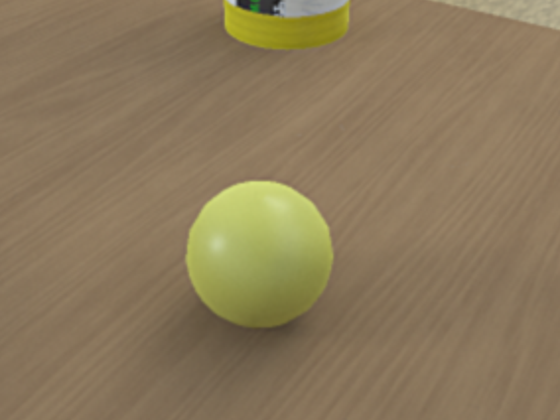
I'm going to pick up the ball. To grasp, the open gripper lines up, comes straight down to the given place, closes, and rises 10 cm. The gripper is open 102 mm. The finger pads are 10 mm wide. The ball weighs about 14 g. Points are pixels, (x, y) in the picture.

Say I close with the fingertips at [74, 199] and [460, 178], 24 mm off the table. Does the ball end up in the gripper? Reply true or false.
false
